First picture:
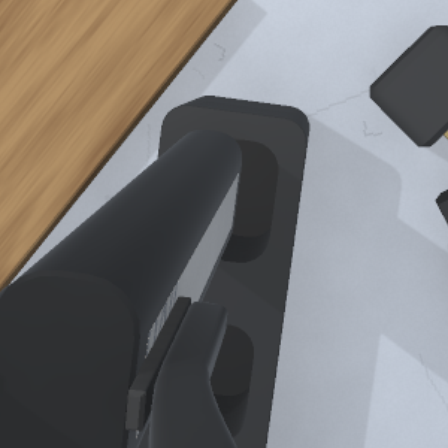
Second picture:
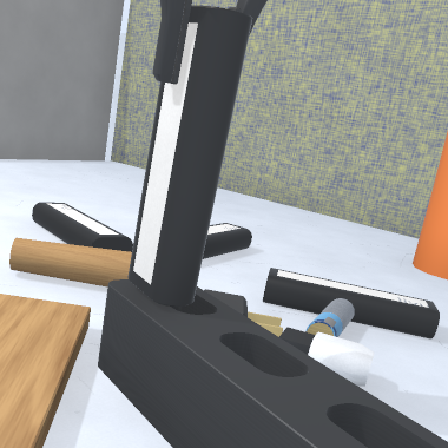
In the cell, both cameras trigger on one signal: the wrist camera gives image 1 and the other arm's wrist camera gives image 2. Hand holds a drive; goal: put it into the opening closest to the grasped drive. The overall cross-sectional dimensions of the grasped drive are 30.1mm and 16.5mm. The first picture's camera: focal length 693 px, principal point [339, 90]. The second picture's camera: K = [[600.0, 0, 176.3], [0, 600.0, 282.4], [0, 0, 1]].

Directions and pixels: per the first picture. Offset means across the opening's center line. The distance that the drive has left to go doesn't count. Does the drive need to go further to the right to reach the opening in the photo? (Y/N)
Y

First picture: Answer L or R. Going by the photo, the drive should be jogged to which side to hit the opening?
R

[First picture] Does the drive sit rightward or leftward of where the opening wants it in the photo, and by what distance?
Leftward, 8.0 mm

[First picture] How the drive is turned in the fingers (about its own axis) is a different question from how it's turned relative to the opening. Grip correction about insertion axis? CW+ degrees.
-2°

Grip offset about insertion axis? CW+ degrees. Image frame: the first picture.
+2°

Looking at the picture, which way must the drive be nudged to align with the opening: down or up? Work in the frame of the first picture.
Down

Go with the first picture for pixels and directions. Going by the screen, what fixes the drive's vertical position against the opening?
Bring it lower

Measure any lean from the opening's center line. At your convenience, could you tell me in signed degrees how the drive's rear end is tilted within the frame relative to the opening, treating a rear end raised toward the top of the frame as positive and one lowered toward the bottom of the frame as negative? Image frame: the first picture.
-3°

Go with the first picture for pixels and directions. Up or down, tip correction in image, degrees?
Down 3°

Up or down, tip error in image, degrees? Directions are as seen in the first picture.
Up 3°
